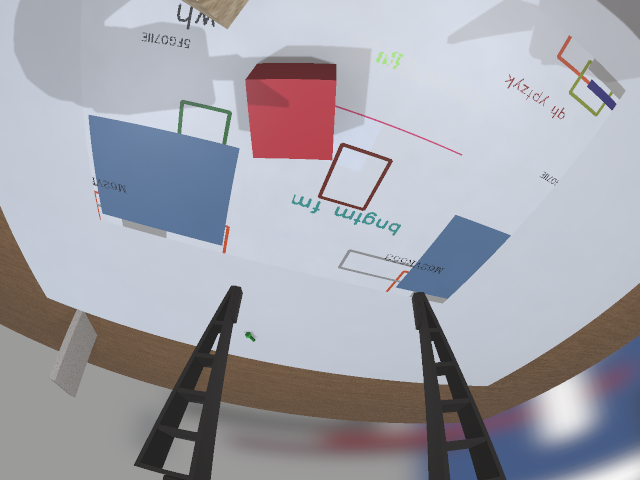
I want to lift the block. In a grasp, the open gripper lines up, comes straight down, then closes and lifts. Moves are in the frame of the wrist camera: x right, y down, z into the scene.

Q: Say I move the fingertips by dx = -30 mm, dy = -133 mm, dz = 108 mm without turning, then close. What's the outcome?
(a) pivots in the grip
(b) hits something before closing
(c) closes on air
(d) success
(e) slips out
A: b

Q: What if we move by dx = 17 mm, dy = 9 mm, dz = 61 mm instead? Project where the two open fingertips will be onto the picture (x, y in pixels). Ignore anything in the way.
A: (295, 288) and (412, 291)

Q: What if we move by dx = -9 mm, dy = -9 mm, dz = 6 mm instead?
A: (224, 265) and (388, 271)

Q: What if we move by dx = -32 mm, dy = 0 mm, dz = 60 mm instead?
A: (214, 273) and (329, 278)

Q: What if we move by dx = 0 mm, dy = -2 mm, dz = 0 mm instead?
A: (242, 285) and (412, 290)
